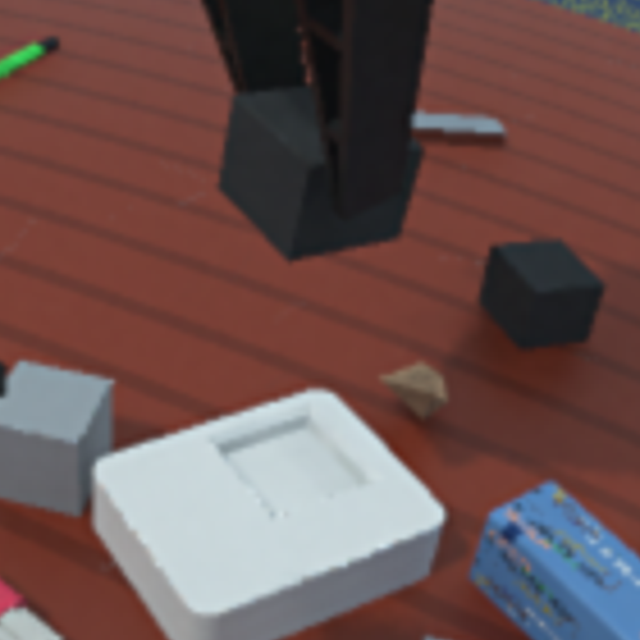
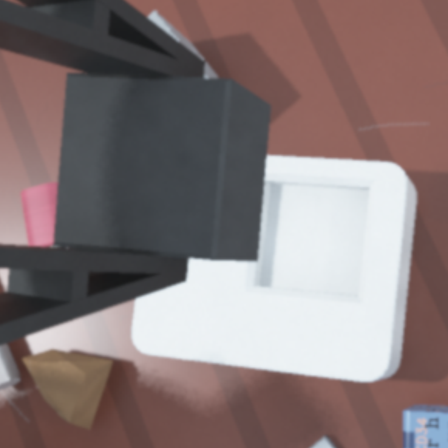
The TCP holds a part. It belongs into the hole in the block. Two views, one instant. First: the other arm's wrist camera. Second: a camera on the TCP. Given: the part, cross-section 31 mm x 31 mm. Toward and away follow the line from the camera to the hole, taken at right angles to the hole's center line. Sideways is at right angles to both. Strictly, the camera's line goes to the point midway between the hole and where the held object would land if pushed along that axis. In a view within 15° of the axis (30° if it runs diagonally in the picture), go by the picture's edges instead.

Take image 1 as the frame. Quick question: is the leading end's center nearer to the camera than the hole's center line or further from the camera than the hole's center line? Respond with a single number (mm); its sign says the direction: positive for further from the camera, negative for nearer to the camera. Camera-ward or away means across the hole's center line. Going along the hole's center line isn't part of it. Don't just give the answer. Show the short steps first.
Image 1: leading end at [307, 215], hole at [293, 457]
Image 2: leading end at [192, 178], hole at [309, 236]
Let g be the gap along the axis, d the offset away from image 1's camera, and s the offset to the right in image 1
s ≈ -4.9 mm
In image 1 it looks 56.5 mm out along the axis: 0.75 g + 0.66 d + 0.01 s = 56.5
In image 2 it looks 0.3 mm across the axis (down is positive): -0.96 d + 0.29 s = 0.3
Solving: g = 77.0 mm, d = -1.8 mm
Answer: -1.8
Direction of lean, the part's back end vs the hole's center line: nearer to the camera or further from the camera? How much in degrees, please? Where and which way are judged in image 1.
3° nearer
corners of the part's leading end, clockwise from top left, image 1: [221, 192], [323, 173], [393, 240], [288, 262]
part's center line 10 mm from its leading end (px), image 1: [315, 179]
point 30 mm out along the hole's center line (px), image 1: [306, 371]
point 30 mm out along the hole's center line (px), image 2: [280, 221]
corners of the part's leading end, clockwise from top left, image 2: [131, 103], [268, 109], [255, 257], [120, 245]
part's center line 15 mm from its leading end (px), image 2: [163, 171]
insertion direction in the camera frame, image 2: [0.26, 0.10, 0.96]
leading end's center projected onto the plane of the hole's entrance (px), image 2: [293, 229]
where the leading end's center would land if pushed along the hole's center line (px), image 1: [275, 458]
